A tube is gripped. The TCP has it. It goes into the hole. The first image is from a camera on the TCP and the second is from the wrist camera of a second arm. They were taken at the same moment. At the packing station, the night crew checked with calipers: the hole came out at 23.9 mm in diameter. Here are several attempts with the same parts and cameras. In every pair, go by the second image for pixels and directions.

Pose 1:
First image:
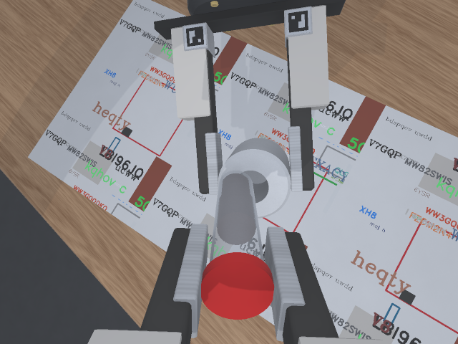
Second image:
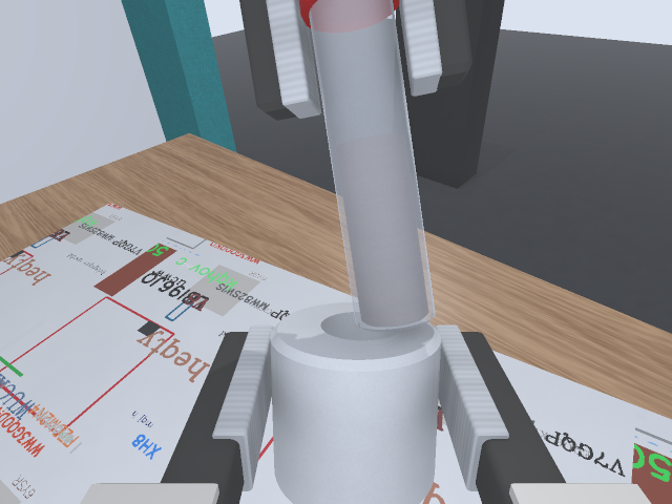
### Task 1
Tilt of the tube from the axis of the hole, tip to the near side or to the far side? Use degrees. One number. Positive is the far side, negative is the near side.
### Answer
-5
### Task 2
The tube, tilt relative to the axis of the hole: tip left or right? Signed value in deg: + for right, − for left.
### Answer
9

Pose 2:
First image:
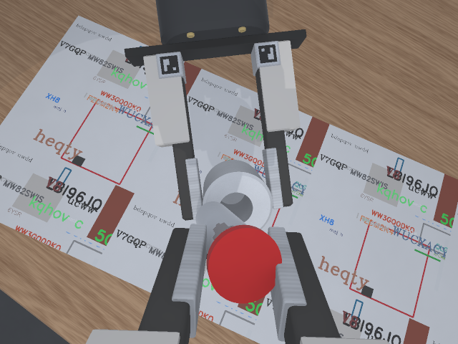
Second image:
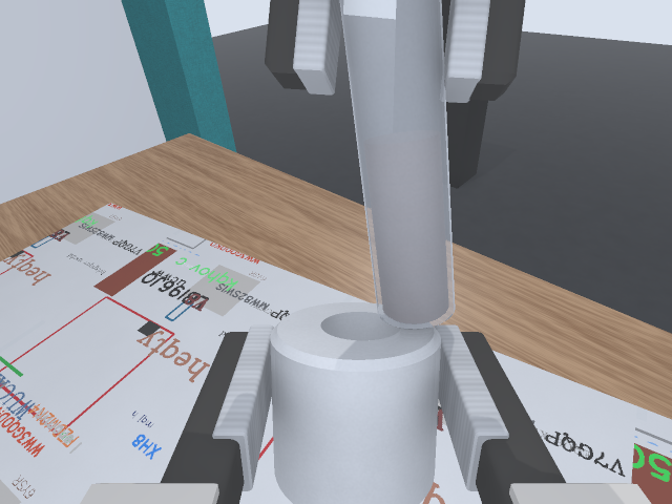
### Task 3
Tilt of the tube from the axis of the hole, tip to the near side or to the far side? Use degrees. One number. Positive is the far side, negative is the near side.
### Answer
12
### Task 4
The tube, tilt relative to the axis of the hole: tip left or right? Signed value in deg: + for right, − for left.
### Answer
7

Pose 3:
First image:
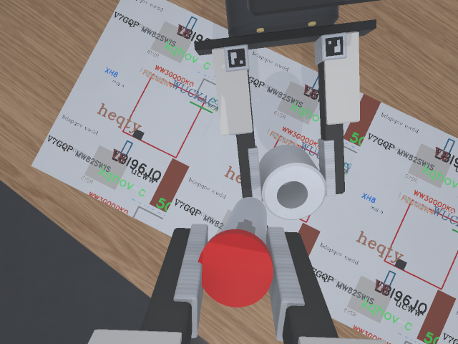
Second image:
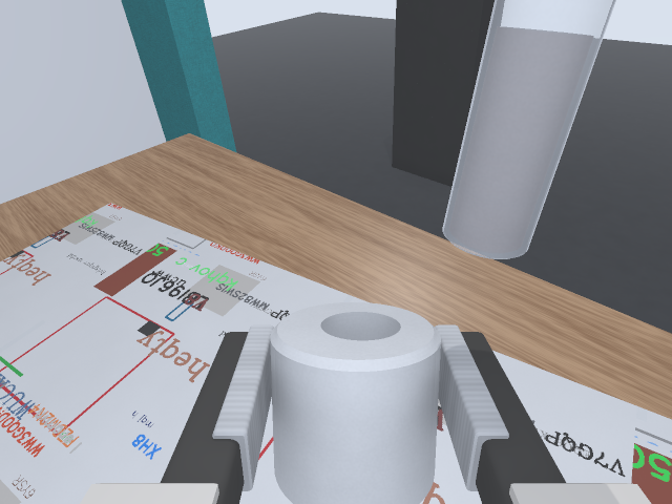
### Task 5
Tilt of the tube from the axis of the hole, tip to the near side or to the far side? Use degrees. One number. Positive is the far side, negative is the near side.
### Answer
18
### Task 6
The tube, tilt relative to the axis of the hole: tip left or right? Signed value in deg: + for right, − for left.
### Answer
-8

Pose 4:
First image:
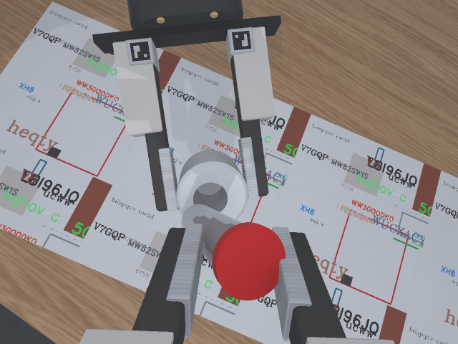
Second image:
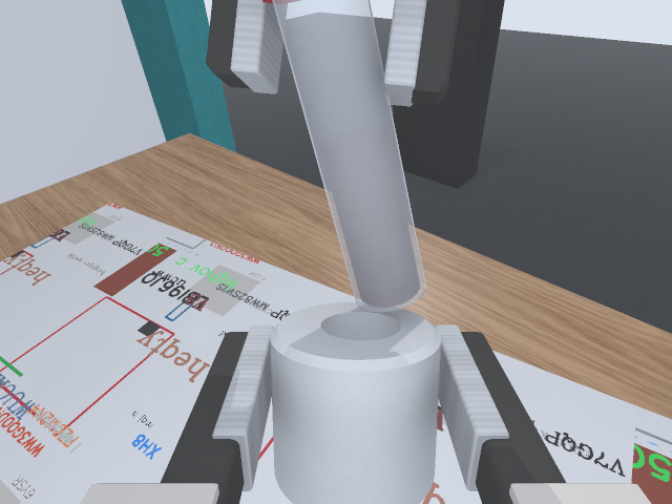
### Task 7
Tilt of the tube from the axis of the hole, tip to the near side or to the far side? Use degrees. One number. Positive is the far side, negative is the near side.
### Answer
14
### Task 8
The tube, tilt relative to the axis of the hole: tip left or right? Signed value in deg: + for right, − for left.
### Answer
13
